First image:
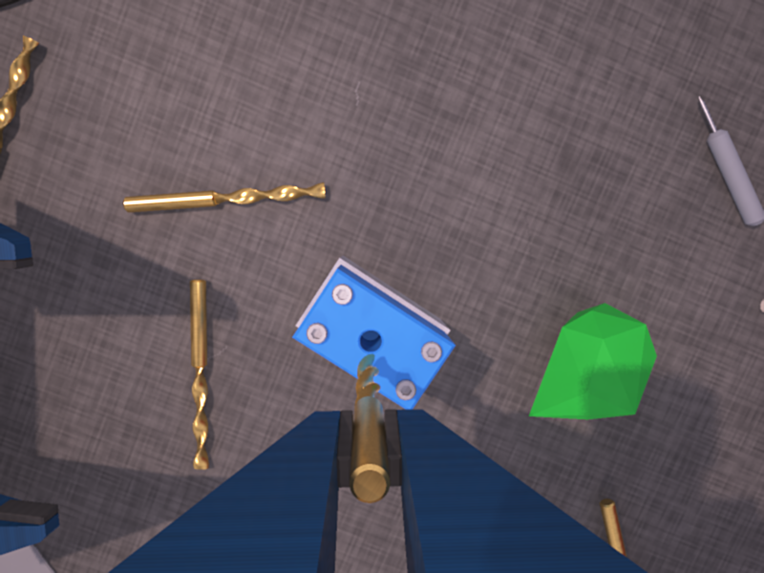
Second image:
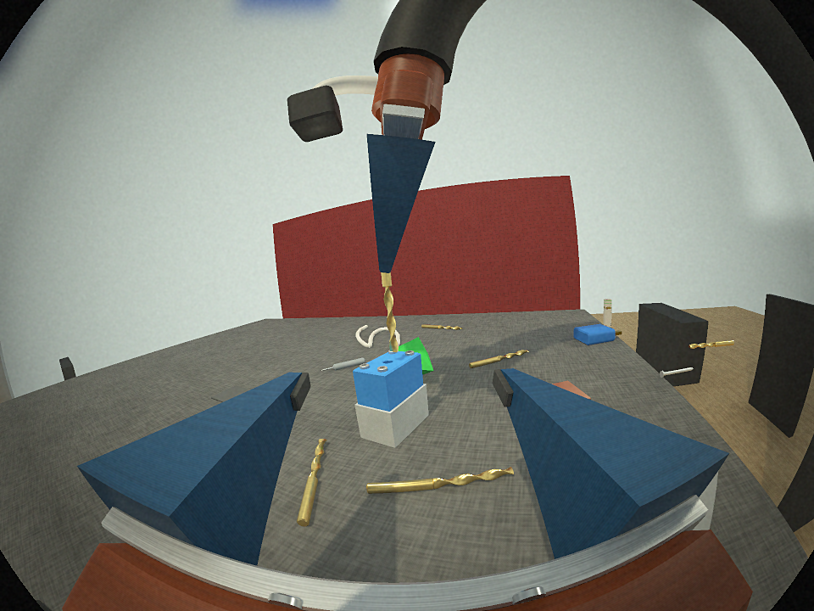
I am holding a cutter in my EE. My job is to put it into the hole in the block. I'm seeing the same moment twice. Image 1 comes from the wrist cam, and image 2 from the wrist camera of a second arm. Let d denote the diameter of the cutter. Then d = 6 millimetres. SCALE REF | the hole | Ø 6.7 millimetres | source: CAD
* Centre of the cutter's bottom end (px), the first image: [367, 362]
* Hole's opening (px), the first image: [370, 341]
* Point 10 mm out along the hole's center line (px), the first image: [371, 348]
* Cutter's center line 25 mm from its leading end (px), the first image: [368, 387]
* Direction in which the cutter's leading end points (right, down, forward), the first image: [-0.02, -0.10, 0.99]
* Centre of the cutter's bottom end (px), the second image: [394, 351]
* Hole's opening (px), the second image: [387, 361]
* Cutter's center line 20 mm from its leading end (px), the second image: [390, 320]
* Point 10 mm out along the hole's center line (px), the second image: [386, 346]
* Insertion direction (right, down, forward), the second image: [0.09, 0.99, 0.14]
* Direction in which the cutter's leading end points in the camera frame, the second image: [0.09, 0.99, 0.14]
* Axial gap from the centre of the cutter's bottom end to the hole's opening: 0.007 m
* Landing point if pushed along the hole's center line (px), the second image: [395, 361]
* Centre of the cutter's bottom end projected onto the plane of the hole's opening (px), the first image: [367, 357]
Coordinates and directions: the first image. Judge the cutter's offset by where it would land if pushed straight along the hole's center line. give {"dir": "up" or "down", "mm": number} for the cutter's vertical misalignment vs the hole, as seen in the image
{"dir": "down", "mm": 5}
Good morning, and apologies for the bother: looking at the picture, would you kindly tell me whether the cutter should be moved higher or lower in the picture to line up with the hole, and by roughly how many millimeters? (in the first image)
Higher, by 5 mm
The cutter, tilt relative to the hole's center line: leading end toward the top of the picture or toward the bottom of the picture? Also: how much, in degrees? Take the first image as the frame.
0°
